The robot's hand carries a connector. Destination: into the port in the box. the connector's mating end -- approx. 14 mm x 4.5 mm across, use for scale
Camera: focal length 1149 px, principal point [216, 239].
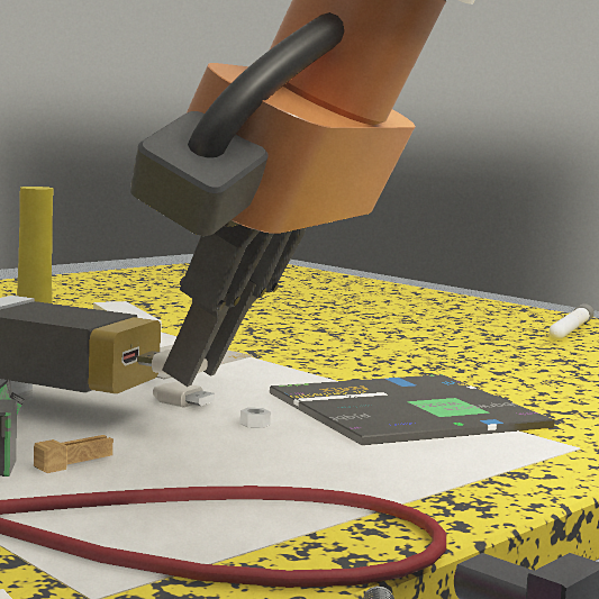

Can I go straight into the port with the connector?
Yes. It's lined up and straight, so slide it straight in.

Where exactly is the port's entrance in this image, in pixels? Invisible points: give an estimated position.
[130, 356]

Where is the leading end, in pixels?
[144, 357]

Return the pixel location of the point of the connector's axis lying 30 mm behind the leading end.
[200, 366]

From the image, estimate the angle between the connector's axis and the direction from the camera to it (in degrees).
62°

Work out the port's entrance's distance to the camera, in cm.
55.4 cm

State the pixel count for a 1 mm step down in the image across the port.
2.1

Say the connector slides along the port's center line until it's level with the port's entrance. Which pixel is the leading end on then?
[130, 356]
